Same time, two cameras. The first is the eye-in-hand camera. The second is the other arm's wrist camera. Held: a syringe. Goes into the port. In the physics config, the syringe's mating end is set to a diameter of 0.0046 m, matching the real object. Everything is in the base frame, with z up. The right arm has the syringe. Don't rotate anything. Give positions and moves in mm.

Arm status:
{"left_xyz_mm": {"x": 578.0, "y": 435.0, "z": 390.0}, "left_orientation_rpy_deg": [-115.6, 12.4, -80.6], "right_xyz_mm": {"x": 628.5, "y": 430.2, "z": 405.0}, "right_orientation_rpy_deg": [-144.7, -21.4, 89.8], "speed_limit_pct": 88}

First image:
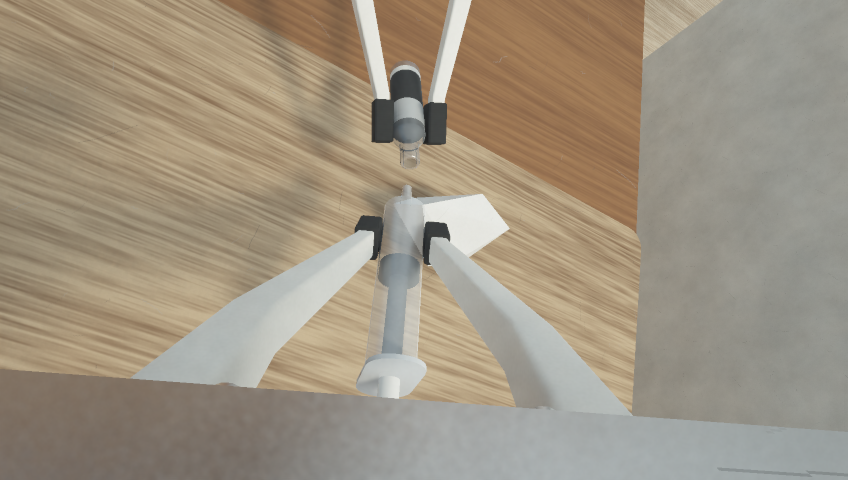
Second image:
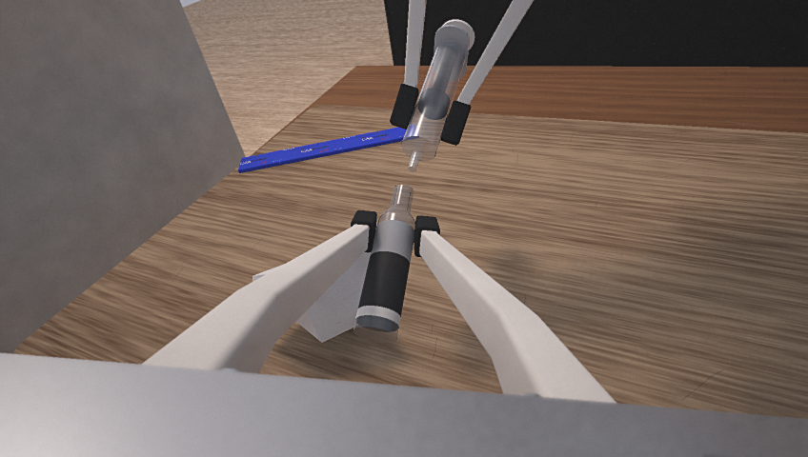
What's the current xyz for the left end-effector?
{"x": 578.0, "y": 435.0, "z": 390.0}
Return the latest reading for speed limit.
88%
